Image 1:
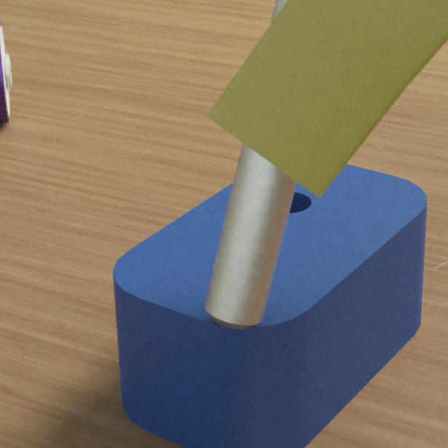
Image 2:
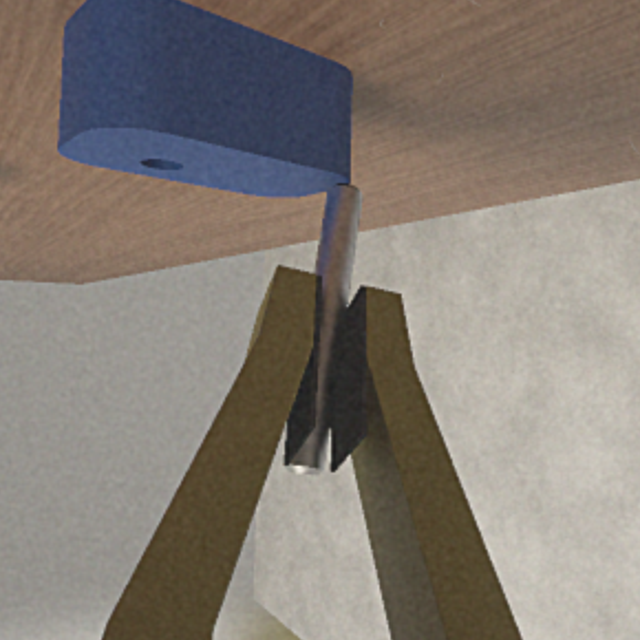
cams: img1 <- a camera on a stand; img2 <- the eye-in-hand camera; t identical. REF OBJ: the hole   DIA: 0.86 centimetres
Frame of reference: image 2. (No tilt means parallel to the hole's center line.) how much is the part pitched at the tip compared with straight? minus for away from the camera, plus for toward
-14°

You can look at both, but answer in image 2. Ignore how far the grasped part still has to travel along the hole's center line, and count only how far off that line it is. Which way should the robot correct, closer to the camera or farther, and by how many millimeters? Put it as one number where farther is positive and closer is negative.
-8.3 mm

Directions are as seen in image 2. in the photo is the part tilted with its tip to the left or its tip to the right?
right

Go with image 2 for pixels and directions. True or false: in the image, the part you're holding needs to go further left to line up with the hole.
True

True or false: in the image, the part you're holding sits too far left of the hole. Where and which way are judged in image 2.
False

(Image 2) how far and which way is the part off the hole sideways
39.5 mm right
